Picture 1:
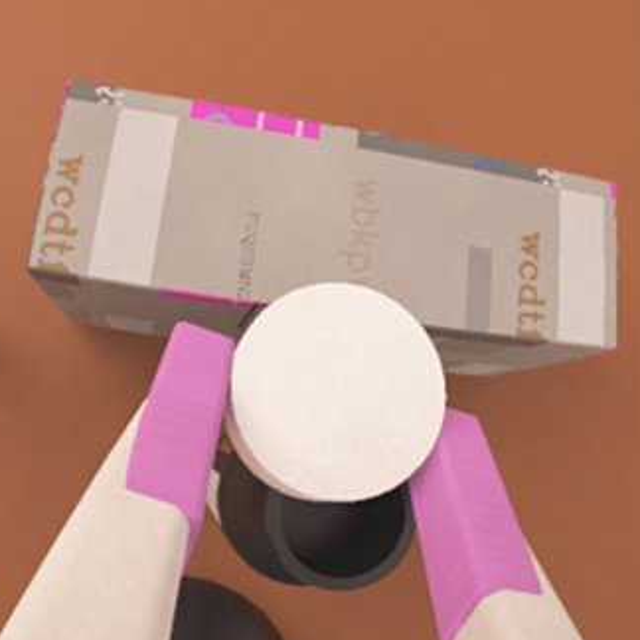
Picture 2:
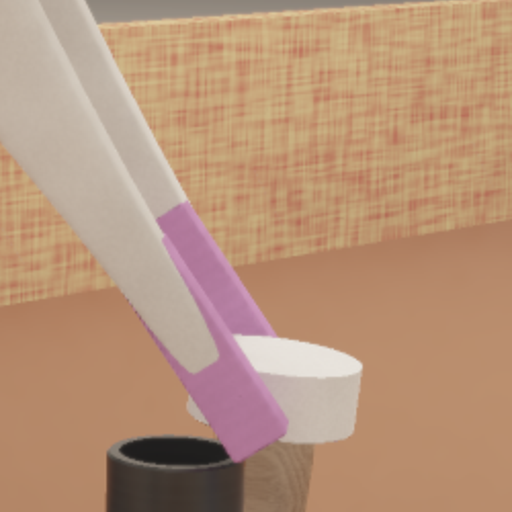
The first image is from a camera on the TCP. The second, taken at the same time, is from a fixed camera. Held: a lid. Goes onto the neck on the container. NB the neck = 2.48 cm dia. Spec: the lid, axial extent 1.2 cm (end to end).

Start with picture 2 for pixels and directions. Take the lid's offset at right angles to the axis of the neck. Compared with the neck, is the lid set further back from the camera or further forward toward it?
Further back
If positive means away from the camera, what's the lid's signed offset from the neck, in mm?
+8.4 mm
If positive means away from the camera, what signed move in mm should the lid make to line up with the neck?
-8.4 mm
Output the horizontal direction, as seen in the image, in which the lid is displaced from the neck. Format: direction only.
right
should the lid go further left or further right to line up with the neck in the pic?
further left
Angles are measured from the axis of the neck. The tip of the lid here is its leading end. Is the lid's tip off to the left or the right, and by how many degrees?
The left, 5.4°
